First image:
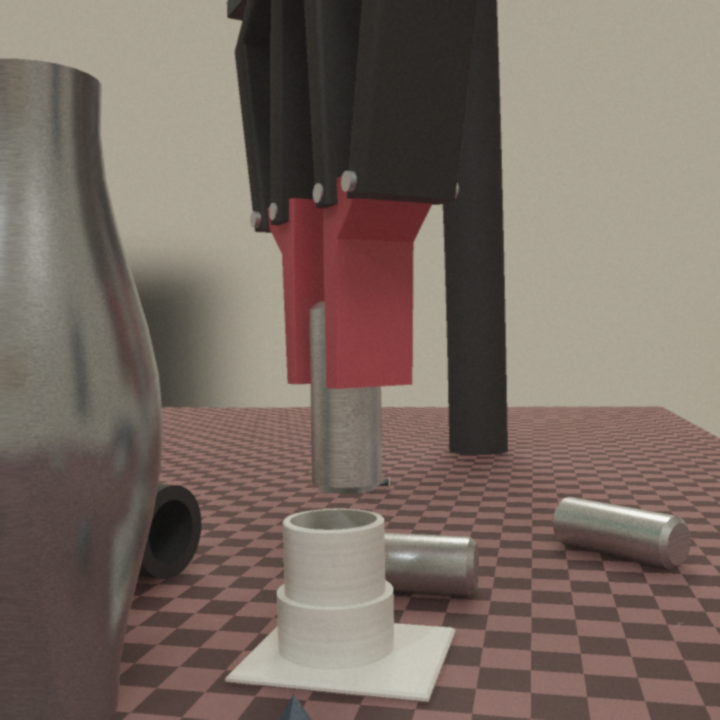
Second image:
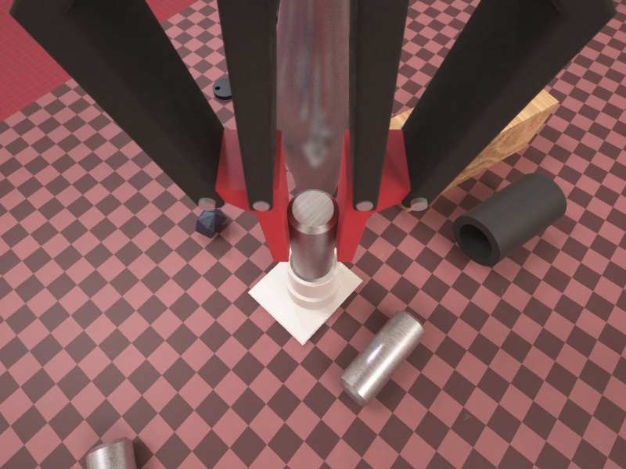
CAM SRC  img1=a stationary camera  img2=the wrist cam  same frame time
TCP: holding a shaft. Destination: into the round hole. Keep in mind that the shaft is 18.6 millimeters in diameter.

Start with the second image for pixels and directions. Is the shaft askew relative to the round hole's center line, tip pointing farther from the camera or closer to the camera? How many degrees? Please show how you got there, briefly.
Tip at (312, 261)
30 mm back along its center line: (312, 232)
If it were straight, that would be at (312, 232)
The difference has a component of 0.7 px closer to the camera
At about 2.24 px/mm, that's 0.7 / 2.24 = 0.3 mm
Its tail end leans asin(0.3 / 30) = 1° that way, so its tip points farther from the camera
=> 1 degree farther

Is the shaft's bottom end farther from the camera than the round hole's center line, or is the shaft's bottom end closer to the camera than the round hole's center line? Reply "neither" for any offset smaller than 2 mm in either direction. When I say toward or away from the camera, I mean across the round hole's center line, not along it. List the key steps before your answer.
The second image: tip at (312, 261), round hole at (313, 260)
The first image: tip at (347, 488), round hole at (333, 519)
Let g be the gap along the axis, d the offset away from the second image's camera, and s the offset to the right in the second image
s ≈ -0.2 mm
In the second image it looks -0.8 mm out along the axis: 0.4 g + 0.92 d = -0.8
In the first image it looks 7.8 mm out along the axis: 0.97 g - 0.1 d + 0.2 s = 7.8
Solving: g = 7.6 mm, d = -4.2 mm
=> Closer
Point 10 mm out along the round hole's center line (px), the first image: (332, 481)
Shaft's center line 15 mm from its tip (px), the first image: (346, 431)
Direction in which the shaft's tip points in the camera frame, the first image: [0.01, 1.00, 0.02]
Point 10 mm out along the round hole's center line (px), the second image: (313, 251)
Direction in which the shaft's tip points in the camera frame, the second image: [0.00, 0.45, 0.89]
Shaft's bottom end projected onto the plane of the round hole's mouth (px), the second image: (312, 268)
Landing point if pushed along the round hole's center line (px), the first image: (347, 517)
